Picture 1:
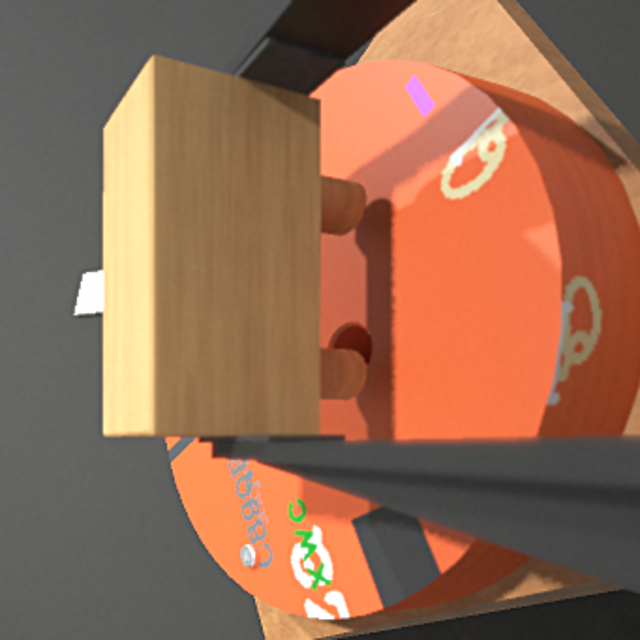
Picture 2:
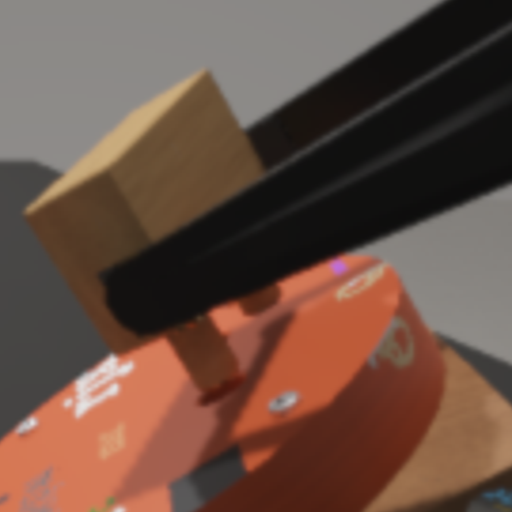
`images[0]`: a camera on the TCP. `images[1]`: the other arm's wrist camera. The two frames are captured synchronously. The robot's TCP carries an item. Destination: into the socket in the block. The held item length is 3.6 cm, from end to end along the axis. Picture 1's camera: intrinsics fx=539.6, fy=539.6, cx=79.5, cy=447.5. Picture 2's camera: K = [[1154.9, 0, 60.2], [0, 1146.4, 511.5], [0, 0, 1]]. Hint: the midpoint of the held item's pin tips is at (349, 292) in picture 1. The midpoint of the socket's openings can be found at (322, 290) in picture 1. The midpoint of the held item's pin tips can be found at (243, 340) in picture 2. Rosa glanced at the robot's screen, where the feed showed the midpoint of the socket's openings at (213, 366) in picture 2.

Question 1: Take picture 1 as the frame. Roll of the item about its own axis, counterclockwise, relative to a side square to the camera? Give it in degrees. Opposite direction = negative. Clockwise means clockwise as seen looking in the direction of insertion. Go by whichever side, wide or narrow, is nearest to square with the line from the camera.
20.3
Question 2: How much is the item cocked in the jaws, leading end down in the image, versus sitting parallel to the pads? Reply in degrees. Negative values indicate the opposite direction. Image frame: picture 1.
0.1
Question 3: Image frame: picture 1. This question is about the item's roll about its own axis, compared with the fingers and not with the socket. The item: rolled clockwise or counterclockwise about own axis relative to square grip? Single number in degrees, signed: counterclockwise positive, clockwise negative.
0.0
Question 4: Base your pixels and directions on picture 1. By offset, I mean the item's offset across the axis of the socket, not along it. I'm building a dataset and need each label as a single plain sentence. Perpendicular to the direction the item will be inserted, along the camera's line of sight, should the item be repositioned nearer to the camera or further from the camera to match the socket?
It should be repositioned further from the camera.
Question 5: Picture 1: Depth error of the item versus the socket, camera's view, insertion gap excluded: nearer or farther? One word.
nearer
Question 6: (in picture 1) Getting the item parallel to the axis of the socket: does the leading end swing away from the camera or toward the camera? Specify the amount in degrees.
Toward, 0.8°
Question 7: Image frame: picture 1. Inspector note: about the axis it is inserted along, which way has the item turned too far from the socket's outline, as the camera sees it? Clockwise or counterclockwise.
clockwise
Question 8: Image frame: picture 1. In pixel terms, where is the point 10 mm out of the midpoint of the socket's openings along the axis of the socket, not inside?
(271, 285)
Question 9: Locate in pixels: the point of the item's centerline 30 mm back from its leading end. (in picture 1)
(167, 270)
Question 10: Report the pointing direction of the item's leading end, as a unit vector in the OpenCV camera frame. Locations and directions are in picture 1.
[0.94, 0.00, 0.33]
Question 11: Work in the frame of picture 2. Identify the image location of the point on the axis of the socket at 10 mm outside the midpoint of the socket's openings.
(181, 315)
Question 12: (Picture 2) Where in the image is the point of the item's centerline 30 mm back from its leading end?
(142, 172)
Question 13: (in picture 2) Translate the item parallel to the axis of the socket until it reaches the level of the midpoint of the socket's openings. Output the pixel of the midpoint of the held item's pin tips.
(253, 356)
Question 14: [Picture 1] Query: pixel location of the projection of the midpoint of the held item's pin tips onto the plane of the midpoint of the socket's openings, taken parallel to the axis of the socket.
(365, 294)
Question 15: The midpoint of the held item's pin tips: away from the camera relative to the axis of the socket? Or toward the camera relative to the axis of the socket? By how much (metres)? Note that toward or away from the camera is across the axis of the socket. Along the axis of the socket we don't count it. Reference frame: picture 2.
Toward, 0.0068 m
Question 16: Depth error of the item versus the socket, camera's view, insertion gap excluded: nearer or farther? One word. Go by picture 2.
nearer
